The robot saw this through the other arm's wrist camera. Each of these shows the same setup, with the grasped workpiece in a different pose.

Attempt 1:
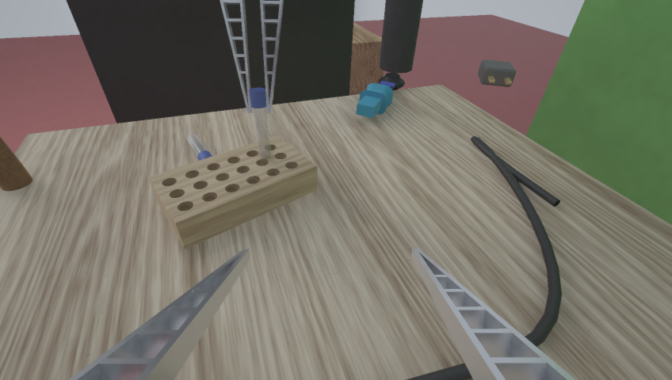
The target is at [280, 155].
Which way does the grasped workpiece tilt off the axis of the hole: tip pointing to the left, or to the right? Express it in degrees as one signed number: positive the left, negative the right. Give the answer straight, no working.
-0.8

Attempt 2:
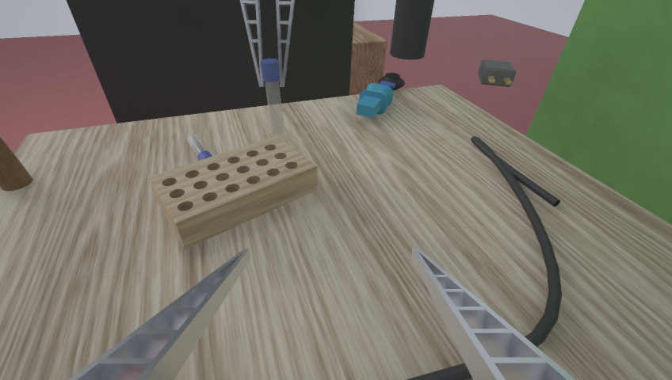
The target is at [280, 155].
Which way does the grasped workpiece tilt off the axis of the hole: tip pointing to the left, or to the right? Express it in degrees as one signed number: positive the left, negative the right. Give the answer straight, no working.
-2.0

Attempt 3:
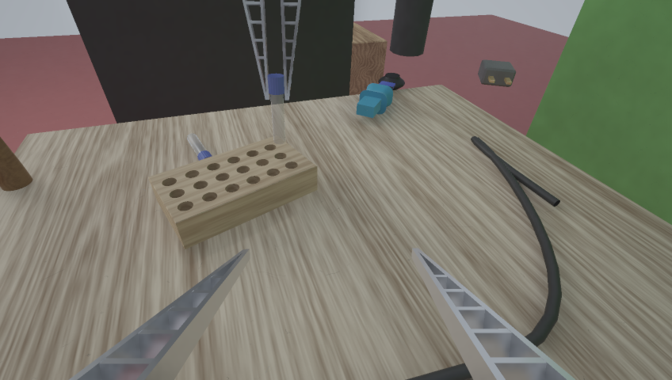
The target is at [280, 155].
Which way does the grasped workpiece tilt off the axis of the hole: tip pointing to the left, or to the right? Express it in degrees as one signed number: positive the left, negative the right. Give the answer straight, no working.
1.1

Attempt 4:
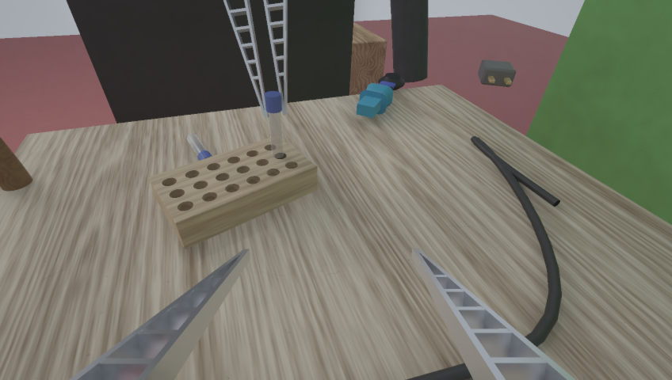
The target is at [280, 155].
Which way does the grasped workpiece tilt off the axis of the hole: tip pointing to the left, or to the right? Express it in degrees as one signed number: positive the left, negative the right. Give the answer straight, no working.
0.0

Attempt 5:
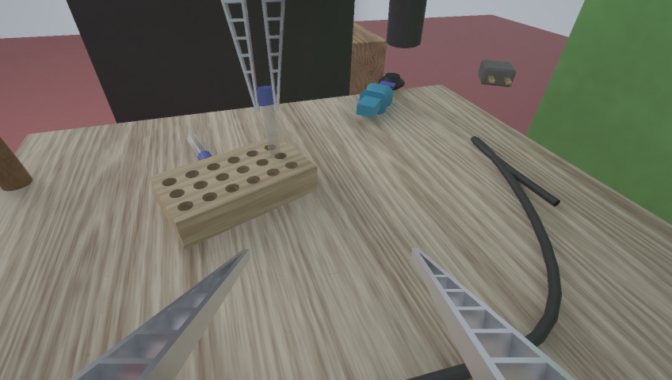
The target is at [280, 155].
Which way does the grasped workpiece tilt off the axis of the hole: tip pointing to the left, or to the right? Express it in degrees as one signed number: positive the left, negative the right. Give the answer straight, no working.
-4.1

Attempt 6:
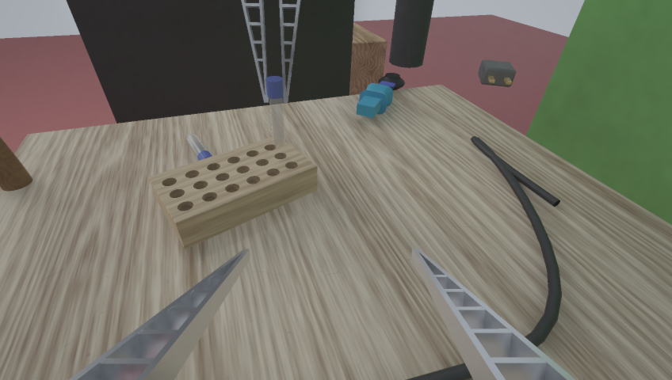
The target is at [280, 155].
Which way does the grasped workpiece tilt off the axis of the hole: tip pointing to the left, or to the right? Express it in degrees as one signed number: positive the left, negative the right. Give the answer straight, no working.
0.0

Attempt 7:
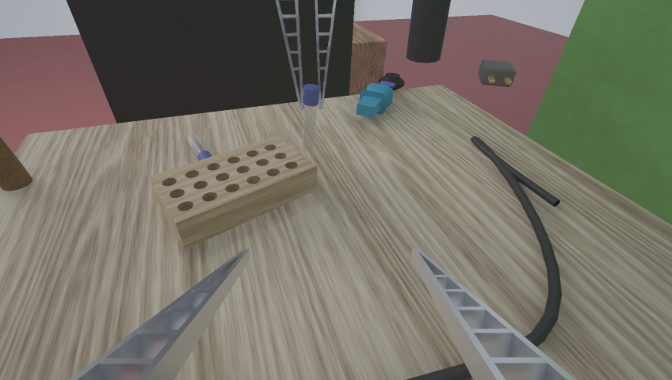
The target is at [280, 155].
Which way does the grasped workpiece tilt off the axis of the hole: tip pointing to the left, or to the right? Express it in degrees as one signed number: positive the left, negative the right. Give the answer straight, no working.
4.1

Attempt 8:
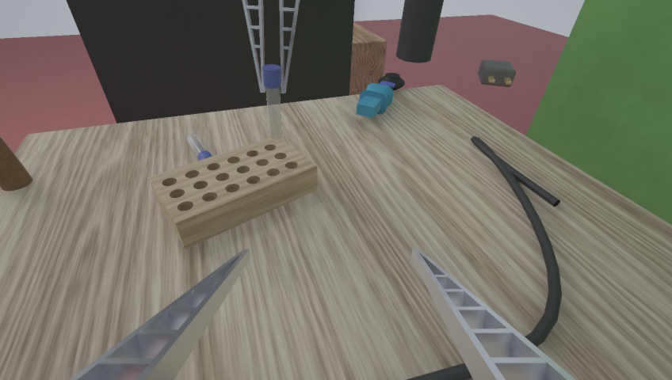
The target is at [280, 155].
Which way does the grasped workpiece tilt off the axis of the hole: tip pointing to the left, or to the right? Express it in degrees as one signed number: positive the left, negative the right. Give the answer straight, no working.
1.1
